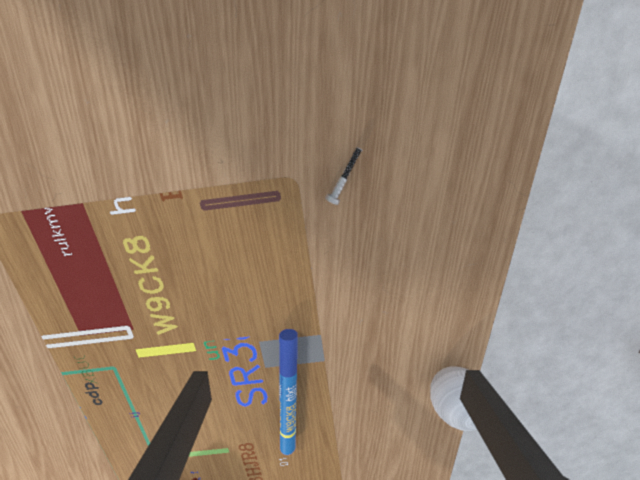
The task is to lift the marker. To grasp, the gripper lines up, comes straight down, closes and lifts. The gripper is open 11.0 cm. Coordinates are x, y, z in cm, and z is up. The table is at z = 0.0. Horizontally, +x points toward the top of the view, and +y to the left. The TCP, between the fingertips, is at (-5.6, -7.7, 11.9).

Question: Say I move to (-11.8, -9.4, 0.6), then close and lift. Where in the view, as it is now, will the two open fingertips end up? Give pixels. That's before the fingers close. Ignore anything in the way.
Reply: (283, 335) and (406, 335)

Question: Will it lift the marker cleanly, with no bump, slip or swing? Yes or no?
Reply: No
